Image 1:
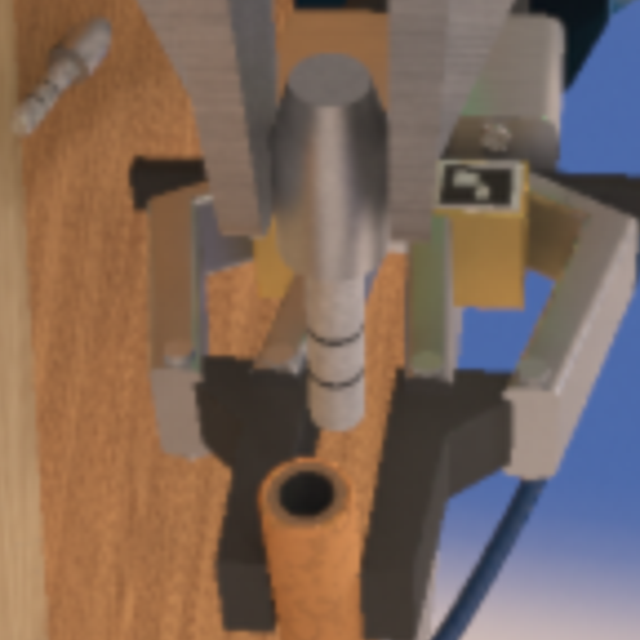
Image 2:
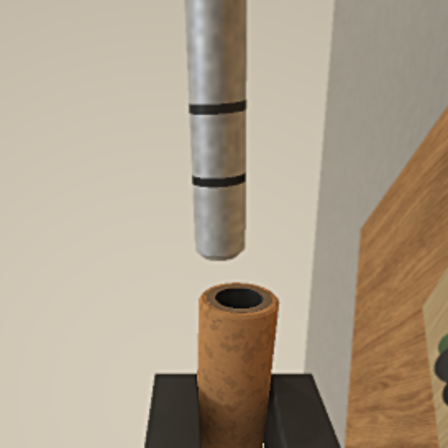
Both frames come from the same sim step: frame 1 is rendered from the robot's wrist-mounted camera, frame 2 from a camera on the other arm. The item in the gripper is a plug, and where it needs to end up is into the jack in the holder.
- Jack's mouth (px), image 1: [306, 494]
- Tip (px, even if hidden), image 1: [337, 414]
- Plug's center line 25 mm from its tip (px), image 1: [334, 271]
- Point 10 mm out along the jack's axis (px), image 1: [300, 440]
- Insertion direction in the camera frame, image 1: [0.04, 0.75, 0.66]
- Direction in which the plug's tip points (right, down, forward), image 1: [-0.01, 0.71, 0.70]
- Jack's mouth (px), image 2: [239, 298]
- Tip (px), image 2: [220, 255]
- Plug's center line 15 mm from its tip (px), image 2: [217, 125]
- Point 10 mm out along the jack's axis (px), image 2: [243, 229]
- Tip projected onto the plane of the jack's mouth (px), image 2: [217, 315]
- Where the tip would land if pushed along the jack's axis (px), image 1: [341, 460]

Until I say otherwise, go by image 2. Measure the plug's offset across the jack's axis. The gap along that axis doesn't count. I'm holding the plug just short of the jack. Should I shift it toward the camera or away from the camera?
I should shift it away from the camera.

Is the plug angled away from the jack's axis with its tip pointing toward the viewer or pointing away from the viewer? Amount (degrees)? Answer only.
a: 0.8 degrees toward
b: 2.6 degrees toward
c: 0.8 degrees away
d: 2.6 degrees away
b

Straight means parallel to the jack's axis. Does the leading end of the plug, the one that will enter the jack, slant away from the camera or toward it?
toward

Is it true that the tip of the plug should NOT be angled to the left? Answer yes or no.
no

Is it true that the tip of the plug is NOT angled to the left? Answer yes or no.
yes

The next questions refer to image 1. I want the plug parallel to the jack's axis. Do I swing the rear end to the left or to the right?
Left

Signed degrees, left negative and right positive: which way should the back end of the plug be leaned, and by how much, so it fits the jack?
-2.5°
